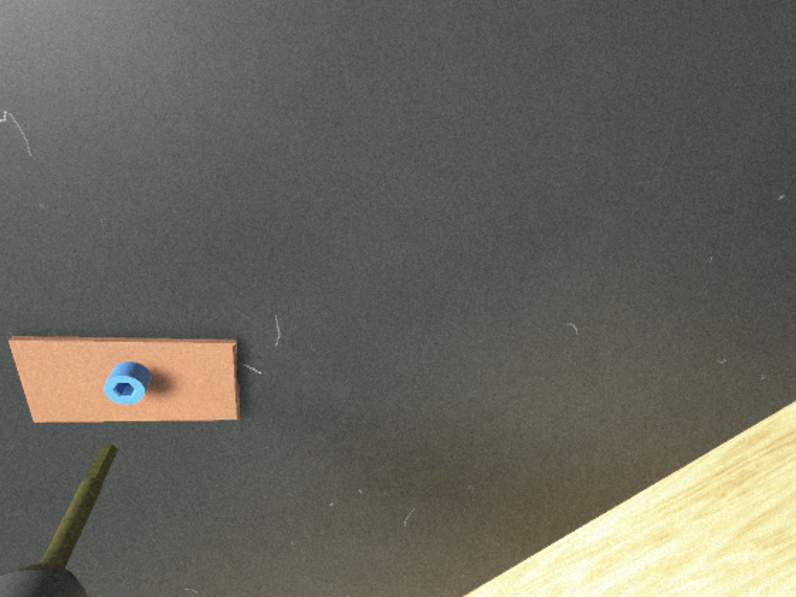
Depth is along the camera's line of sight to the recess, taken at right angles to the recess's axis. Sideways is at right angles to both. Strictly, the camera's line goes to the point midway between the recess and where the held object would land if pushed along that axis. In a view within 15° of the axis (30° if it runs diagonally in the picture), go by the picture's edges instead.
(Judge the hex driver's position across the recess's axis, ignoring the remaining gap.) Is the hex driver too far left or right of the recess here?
right
